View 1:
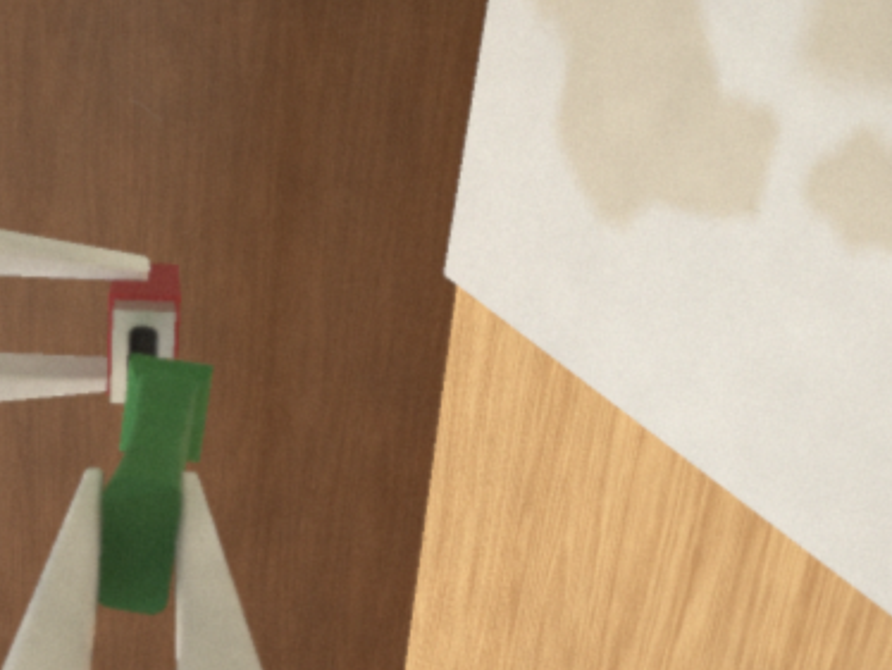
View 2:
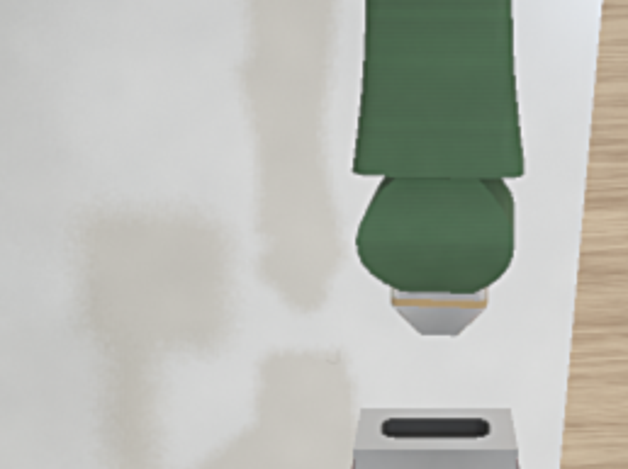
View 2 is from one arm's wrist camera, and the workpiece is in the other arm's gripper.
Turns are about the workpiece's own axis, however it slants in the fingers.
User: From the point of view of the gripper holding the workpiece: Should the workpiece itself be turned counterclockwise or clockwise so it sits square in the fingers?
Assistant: Counterclockwise
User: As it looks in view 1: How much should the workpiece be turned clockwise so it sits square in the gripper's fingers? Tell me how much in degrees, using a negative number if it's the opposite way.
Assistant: -4
